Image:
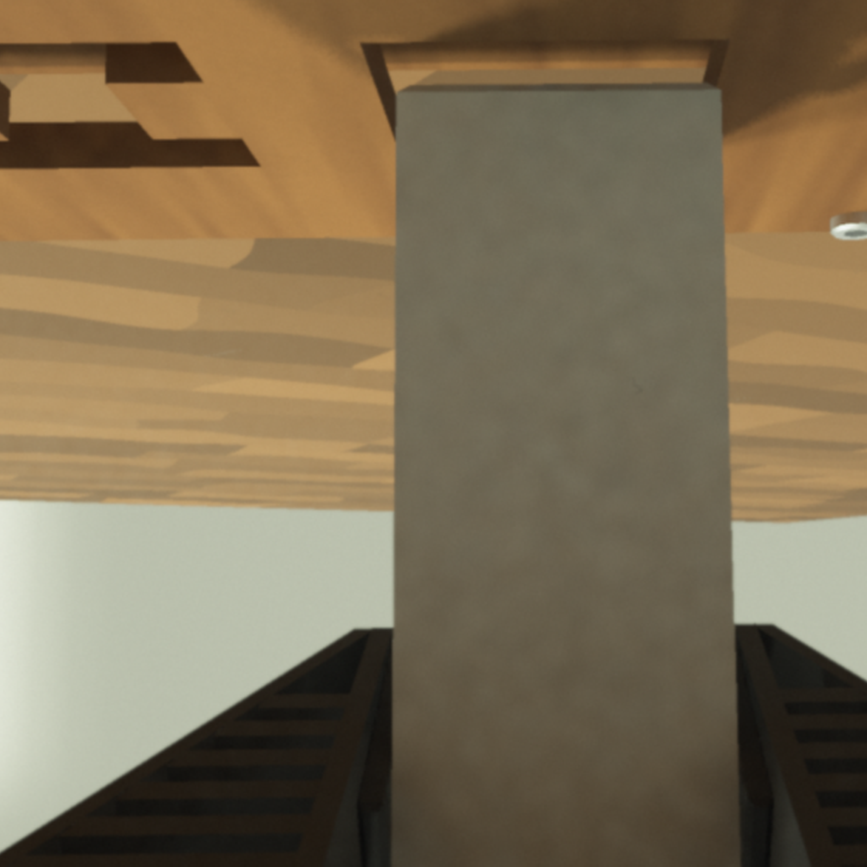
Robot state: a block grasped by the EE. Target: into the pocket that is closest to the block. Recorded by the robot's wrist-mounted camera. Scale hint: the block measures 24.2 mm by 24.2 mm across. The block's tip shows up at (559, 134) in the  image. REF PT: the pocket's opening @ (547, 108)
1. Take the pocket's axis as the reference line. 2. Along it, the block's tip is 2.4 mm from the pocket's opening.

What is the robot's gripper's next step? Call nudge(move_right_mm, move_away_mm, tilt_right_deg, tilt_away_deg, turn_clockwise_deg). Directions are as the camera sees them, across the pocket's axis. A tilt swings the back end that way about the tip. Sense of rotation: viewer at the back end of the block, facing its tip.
nudge(-0.9, 0.3, 0, 0, 0)

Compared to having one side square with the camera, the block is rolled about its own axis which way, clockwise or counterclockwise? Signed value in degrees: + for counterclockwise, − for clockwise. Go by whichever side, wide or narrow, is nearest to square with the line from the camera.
0
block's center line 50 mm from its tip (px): (565, 747)
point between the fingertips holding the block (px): (564, 667)
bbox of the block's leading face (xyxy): [410, 82, 706, 178]
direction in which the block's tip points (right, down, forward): [-0.01, -0.99, 0.13]
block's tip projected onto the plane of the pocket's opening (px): (558, 107)
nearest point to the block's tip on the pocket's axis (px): (547, 136)
